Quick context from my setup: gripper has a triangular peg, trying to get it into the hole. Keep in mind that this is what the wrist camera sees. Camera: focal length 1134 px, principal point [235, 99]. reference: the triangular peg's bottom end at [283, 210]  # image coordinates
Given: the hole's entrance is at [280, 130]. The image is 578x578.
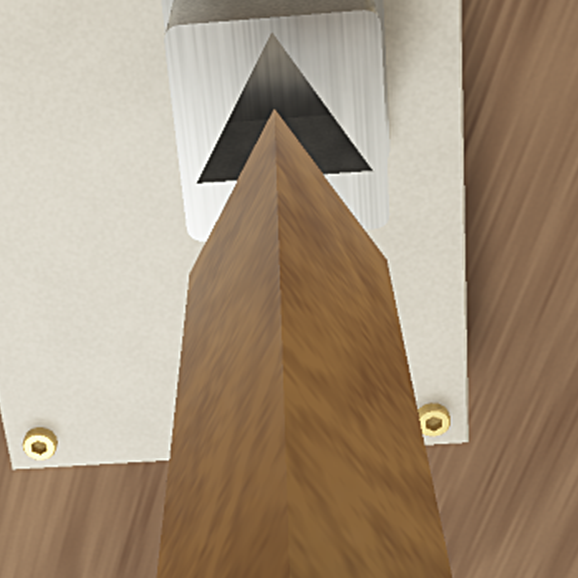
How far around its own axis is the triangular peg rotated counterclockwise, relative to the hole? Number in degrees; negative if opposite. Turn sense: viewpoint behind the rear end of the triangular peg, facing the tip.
0
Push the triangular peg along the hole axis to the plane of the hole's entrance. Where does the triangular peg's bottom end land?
[280, 130]
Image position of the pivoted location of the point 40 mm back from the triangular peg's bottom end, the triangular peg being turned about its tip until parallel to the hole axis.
[293, 484]
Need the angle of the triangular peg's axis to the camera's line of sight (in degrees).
28°
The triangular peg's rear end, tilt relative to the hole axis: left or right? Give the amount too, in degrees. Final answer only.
0°
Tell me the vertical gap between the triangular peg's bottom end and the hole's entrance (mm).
20 mm
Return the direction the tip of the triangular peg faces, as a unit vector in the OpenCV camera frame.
[0.02, -0.38, 0.92]
